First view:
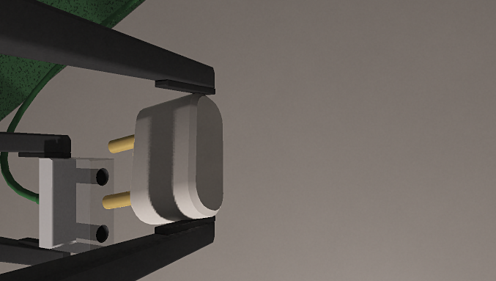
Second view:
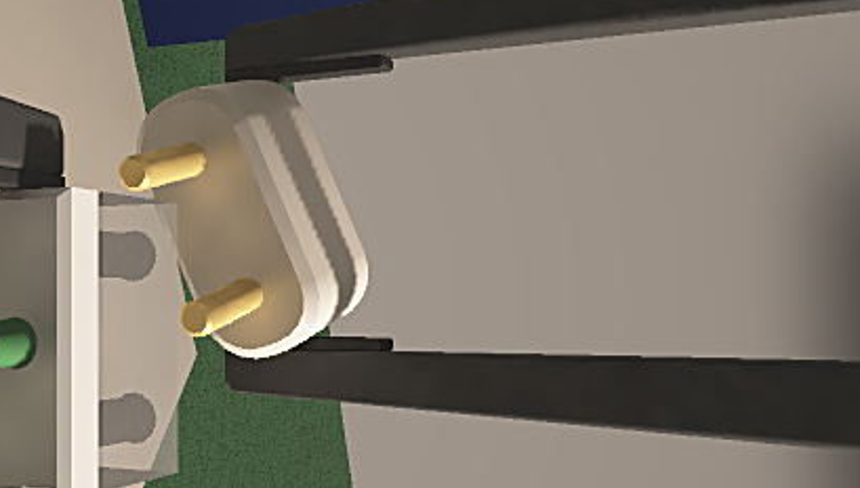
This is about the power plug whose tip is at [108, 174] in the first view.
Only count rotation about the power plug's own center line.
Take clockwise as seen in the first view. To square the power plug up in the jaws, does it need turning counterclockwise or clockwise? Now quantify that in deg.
Counterclockwise, 20°
